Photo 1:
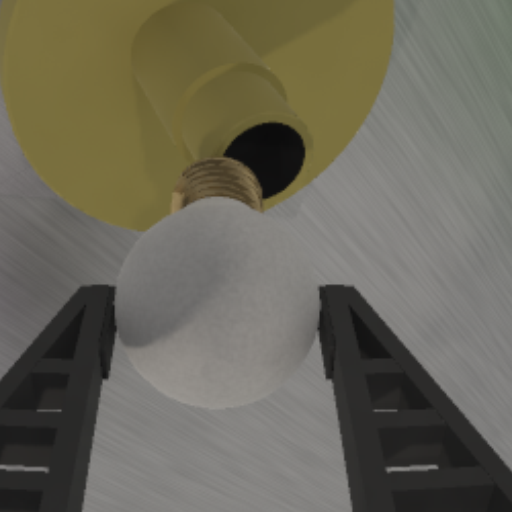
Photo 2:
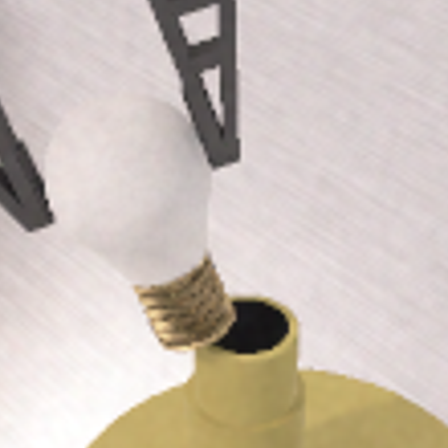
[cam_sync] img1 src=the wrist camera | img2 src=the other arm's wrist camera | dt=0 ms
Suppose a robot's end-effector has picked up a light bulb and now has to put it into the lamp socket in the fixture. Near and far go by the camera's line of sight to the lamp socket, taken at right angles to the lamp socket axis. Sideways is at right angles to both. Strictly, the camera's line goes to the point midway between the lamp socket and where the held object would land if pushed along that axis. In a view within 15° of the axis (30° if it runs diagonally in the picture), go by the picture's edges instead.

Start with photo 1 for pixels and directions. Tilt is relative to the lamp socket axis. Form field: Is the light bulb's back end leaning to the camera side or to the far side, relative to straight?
The back end leans 16° to the camera side.
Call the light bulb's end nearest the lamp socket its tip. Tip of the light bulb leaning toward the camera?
No
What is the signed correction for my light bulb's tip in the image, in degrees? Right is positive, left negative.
-13°
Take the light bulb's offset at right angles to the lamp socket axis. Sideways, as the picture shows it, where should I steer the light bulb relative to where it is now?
Further right
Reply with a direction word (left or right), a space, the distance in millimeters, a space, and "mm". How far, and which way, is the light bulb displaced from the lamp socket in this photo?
left 10.6 mm
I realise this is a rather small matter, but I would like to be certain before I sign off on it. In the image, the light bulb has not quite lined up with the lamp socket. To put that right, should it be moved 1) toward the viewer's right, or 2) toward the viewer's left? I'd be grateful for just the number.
1
